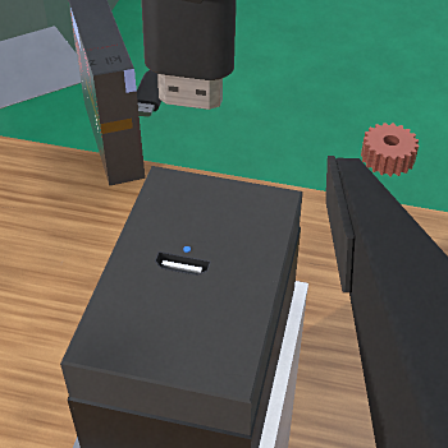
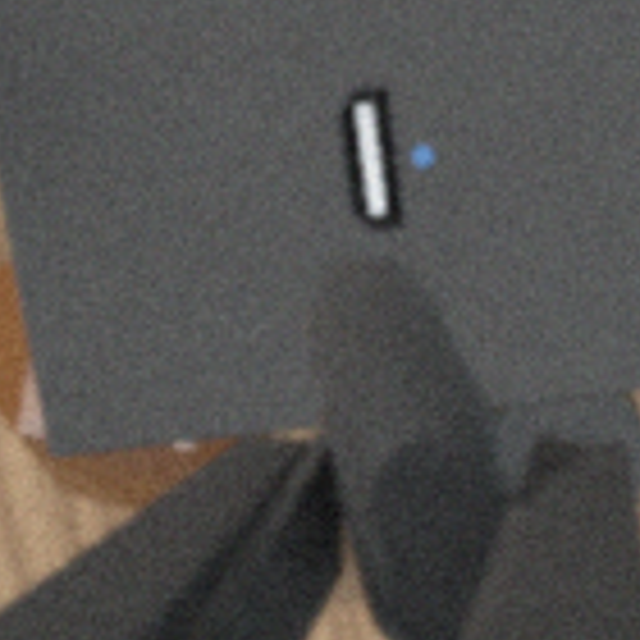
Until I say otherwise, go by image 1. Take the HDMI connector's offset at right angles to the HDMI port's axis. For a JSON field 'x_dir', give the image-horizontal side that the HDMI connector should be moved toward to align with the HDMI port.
left
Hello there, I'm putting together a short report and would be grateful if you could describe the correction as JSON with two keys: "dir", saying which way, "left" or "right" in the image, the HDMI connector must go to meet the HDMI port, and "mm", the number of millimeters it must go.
{"dir": "left", "mm": 4.0}
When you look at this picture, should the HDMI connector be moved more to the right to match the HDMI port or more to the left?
left
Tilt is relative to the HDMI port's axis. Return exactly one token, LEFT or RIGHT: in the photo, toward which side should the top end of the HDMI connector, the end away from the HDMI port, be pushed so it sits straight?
LEFT
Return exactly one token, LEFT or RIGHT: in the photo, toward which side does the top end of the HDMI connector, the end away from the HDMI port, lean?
RIGHT
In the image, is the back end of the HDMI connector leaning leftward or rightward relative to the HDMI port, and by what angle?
Rightward, 2°
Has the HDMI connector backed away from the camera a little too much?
No
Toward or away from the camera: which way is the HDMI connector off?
Toward the camera
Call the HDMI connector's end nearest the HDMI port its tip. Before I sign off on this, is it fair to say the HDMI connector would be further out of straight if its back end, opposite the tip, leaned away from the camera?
Yes
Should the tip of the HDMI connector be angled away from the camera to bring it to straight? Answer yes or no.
yes
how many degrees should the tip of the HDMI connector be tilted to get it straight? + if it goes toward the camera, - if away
-6°
